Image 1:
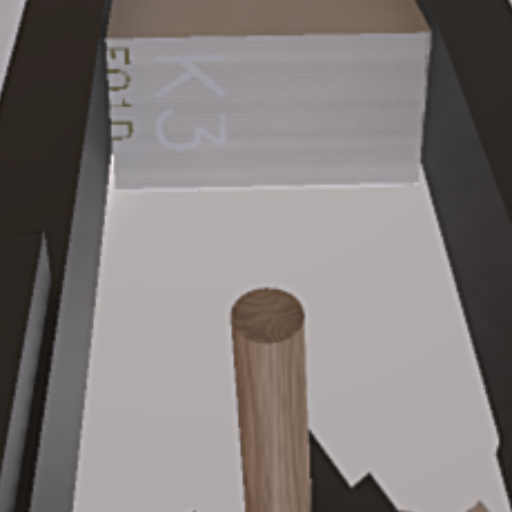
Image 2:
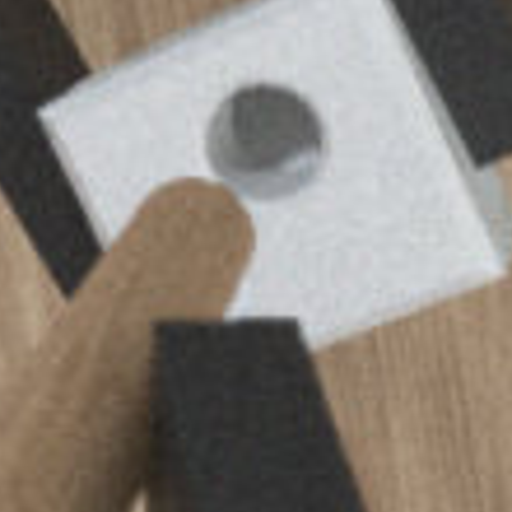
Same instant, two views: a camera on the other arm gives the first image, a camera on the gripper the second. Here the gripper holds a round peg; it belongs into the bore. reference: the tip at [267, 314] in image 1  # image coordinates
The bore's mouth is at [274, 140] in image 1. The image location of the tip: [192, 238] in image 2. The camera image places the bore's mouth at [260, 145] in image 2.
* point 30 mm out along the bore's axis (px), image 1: [271, 323]
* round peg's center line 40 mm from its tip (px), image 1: [277, 504]
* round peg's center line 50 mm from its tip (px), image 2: [61, 459]
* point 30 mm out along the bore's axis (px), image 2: [190, 224]
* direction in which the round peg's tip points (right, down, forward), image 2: [0.28, -0.35, 0.90]
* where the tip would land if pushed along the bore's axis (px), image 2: [261, 159]
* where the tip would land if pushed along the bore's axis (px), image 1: [270, 135]
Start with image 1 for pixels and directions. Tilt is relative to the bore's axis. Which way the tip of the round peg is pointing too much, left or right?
It points too much to the left.
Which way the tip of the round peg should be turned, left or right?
It should be turned to the right.
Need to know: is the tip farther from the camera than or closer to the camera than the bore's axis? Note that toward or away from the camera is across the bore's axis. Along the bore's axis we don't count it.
farther
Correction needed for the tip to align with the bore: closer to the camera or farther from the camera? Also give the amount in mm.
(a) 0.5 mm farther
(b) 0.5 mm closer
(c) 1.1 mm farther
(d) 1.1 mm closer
d
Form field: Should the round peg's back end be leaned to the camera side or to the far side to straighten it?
The back end should be leaned 2° to the camera side.
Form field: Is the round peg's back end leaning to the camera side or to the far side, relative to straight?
The back end leans 2° to the far side.
